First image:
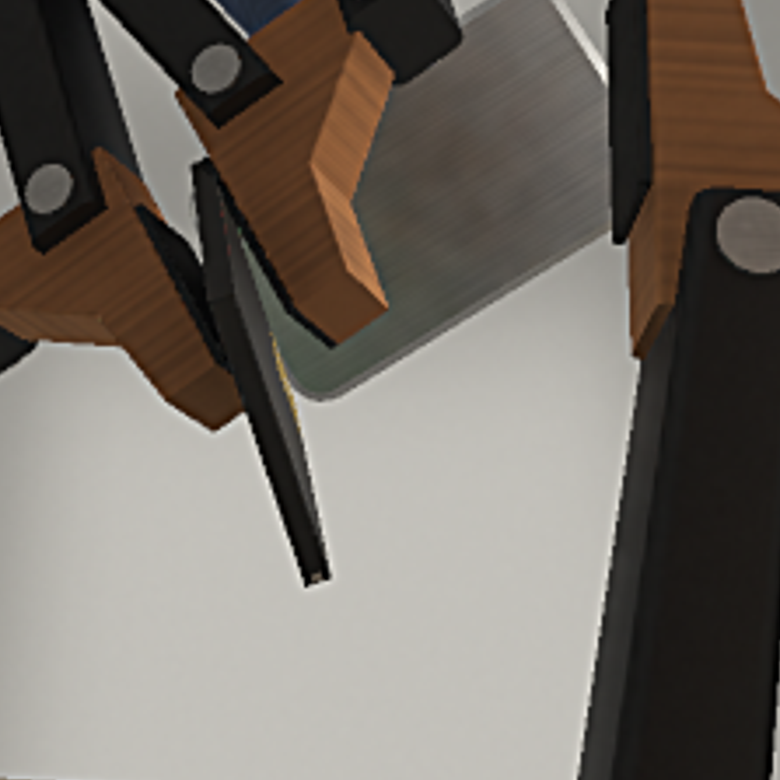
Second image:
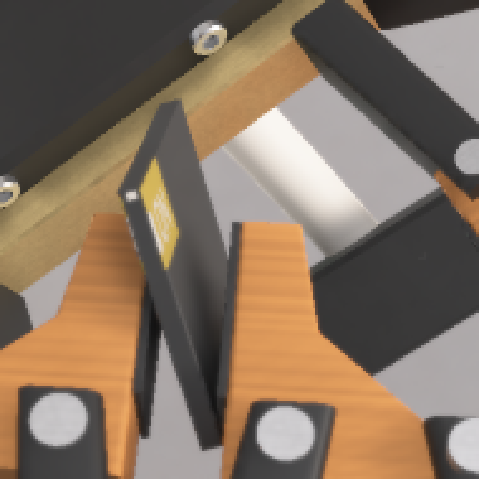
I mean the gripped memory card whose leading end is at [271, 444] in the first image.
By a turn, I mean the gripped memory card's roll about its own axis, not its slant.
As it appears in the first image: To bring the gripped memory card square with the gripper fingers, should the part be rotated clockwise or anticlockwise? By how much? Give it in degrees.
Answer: anticlockwise, 18 degrees
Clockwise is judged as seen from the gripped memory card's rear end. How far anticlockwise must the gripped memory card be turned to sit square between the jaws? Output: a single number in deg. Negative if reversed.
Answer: -18
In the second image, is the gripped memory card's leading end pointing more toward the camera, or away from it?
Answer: away
